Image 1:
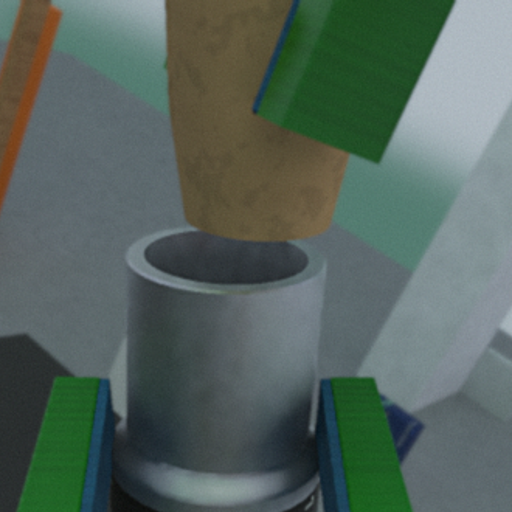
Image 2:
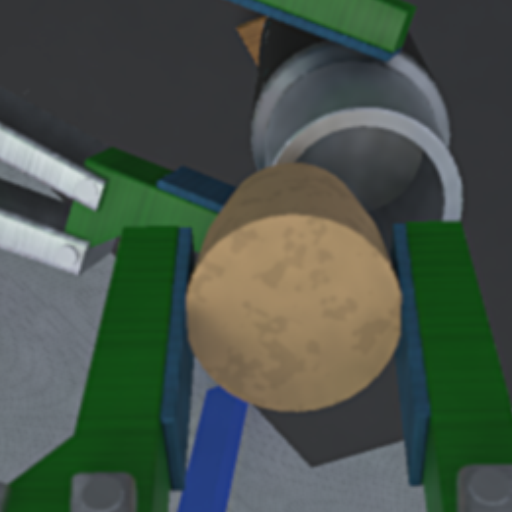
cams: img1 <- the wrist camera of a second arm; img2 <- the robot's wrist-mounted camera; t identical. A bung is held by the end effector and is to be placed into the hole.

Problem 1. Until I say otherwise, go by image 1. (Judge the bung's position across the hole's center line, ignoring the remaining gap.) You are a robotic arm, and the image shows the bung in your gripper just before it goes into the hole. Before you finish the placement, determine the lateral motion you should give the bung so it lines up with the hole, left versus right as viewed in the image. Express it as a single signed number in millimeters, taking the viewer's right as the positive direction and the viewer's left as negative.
-5 mm
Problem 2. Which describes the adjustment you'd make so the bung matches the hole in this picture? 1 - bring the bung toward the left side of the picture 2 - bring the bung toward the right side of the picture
1
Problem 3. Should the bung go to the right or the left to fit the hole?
It should go to the left.
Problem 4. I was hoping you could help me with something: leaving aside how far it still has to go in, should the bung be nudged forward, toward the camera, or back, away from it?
back
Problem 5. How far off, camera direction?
11 mm too close to the camera.
